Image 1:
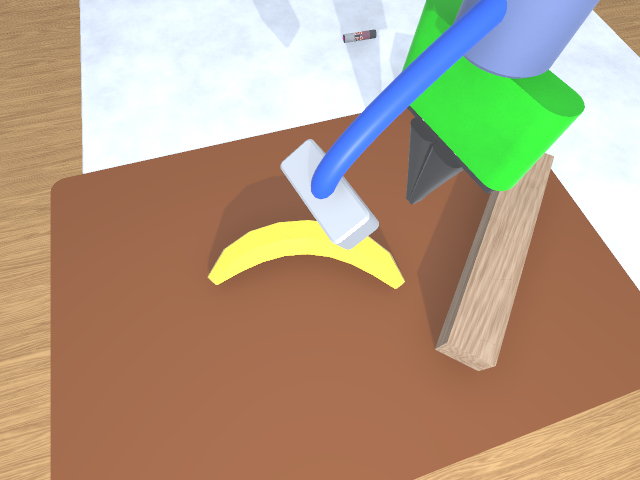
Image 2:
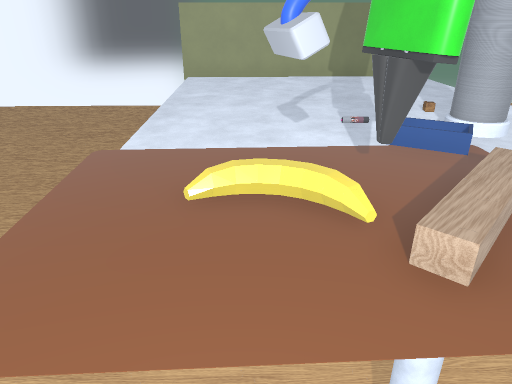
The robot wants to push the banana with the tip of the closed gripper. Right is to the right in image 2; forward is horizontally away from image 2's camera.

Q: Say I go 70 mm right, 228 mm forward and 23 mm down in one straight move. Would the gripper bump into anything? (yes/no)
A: no
